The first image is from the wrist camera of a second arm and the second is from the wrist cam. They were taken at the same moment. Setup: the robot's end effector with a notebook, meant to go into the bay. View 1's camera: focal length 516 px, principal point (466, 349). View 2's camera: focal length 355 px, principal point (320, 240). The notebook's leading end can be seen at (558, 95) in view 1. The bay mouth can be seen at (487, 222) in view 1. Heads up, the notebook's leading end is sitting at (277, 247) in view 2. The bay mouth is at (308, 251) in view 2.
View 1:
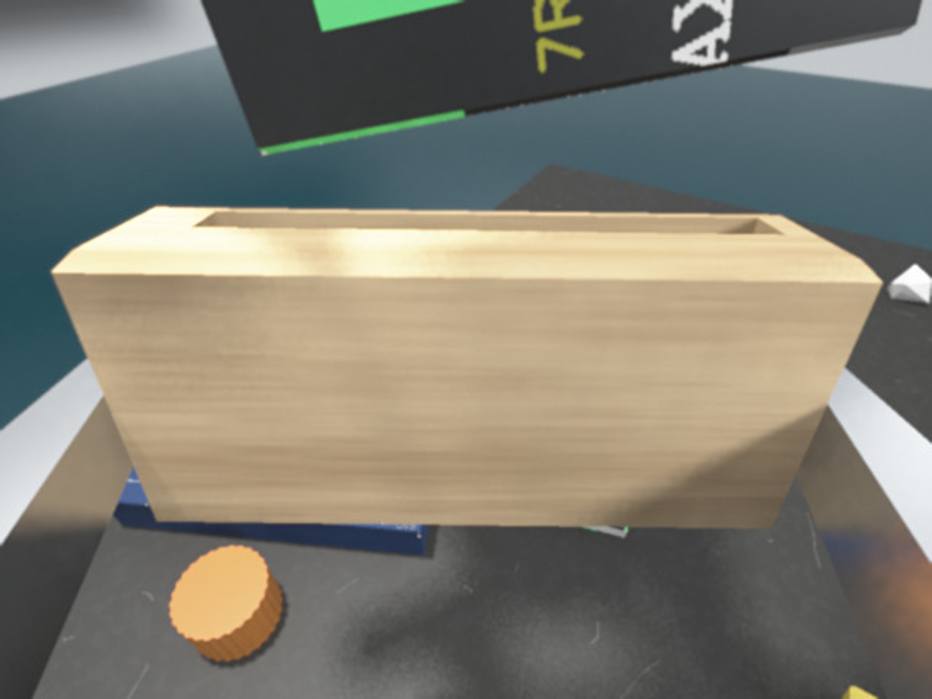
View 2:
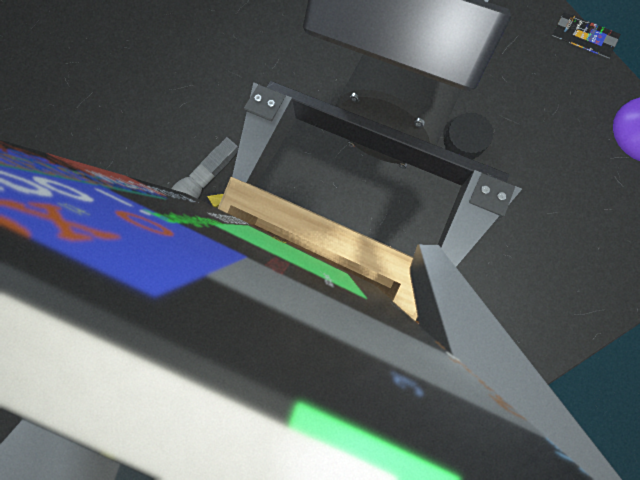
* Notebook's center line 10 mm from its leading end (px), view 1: (551, 7)
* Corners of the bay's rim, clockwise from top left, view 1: (189, 227), (214, 211), (758, 217), (786, 234)
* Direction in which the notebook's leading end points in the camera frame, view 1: [0.18, 0.82, 0.55]
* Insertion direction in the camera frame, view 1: [-0.01, 0.86, 0.51]
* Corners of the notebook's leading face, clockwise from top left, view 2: (187, 196), (372, 286), (366, 298), (181, 208)
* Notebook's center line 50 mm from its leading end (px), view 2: (259, 257)
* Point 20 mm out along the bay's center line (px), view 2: (298, 253)
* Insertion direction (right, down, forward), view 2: [0.17, 0.00, 0.99]
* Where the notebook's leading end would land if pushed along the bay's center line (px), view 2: (288, 246)
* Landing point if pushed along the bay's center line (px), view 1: (546, 219)
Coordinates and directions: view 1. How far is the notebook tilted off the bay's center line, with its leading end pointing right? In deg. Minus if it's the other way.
10
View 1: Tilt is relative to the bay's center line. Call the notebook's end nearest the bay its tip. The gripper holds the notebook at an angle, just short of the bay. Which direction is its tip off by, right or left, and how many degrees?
Right, 10 degrees
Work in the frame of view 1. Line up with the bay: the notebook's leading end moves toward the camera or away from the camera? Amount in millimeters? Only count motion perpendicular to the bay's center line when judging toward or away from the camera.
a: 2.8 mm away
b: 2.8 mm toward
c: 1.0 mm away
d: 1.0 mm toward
b
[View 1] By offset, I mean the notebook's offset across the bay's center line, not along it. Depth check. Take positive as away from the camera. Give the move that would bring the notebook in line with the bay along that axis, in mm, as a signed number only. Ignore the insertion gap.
-2.8
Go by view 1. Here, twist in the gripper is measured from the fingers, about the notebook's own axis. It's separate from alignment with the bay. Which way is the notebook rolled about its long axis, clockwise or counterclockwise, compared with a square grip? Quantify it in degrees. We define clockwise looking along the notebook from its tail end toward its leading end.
Clockwise, 25°
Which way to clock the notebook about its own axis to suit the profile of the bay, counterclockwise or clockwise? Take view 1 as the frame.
Counterclockwise
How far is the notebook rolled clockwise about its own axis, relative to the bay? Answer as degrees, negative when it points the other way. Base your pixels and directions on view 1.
2
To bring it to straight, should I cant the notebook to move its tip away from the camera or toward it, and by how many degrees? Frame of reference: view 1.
Tip toward the camera, 4°
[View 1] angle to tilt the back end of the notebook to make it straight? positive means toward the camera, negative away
-4°
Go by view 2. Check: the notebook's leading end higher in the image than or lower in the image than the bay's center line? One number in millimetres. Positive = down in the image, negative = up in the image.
-2.0
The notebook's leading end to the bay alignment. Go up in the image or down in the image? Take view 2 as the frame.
Down
